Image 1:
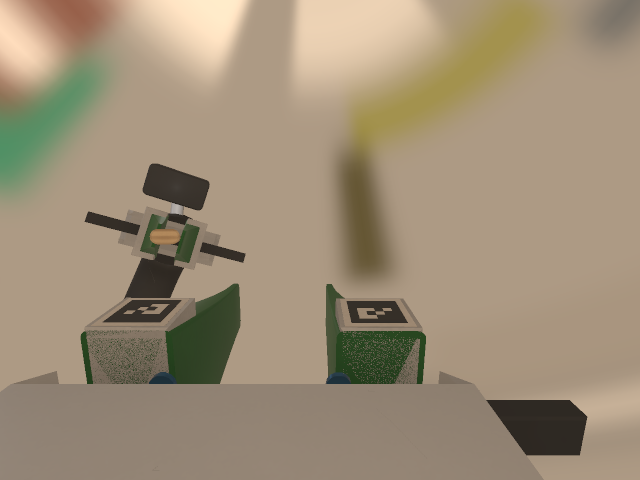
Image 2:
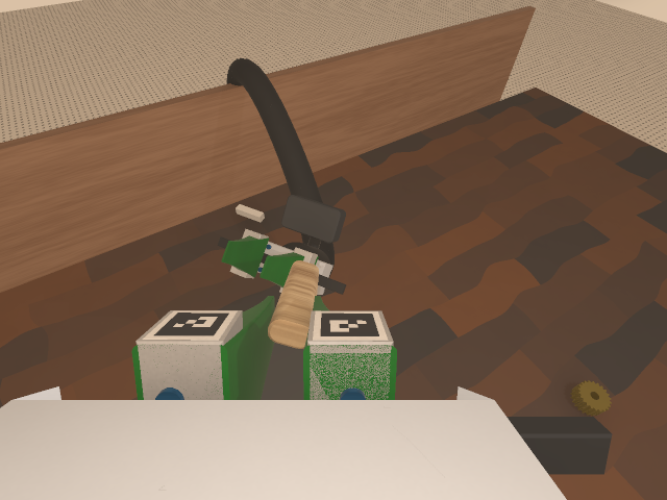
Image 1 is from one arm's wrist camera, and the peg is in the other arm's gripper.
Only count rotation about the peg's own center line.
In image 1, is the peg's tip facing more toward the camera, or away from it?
Toward
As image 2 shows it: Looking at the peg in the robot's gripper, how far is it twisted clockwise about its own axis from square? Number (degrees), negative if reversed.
17
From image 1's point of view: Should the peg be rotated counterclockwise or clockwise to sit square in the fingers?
Clockwise
